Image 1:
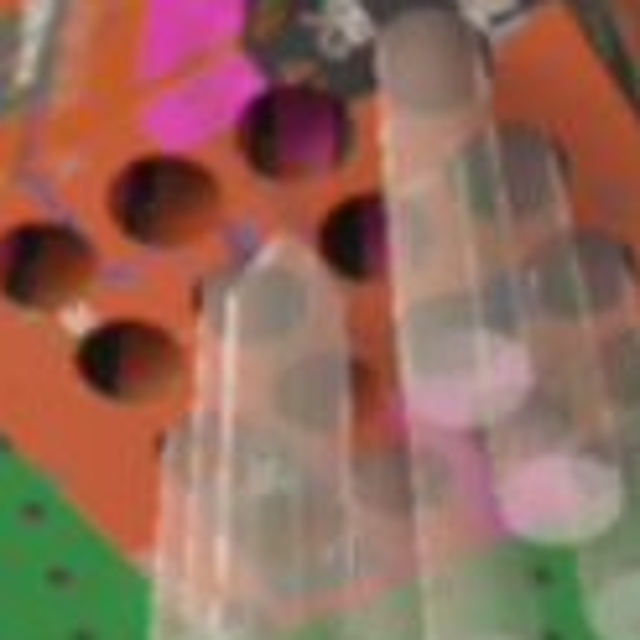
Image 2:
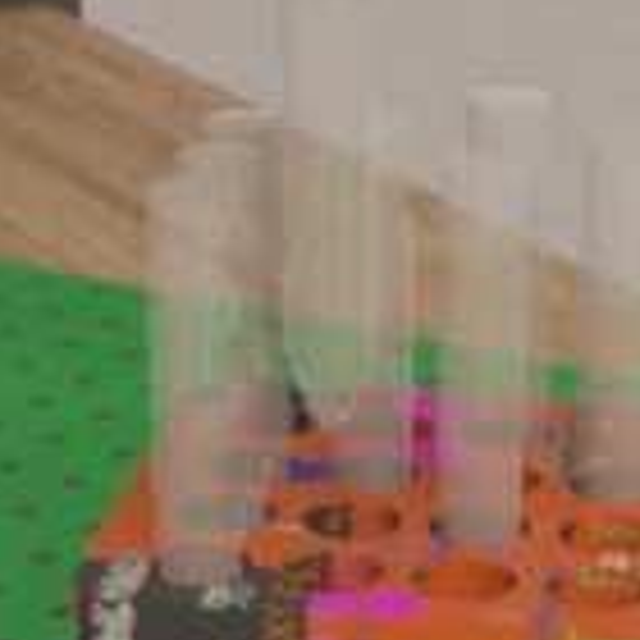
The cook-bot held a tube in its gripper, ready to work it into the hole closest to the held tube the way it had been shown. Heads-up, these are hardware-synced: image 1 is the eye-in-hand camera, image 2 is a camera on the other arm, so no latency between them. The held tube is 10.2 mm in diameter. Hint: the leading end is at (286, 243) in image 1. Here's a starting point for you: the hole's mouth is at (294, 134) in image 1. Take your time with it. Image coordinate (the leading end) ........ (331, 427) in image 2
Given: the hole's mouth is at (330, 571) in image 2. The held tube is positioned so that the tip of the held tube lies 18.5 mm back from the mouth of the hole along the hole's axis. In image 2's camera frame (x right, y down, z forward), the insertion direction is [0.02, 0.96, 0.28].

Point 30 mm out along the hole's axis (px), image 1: (295, 327)
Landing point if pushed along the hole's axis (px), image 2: (333, 574)
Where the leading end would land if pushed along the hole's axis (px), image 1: (286, 130)
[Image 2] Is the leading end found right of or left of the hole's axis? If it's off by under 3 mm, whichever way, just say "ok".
ok
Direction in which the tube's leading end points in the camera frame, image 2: [0.02, 0.96, 0.28]
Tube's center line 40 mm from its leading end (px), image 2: (327, 90)
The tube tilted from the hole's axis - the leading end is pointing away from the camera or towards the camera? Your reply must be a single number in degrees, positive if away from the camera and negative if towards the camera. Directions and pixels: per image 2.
0
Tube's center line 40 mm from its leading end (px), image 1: (286, 569)
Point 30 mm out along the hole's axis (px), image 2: (327, 330)
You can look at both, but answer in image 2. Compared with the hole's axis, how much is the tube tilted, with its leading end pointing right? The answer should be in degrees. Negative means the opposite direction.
0
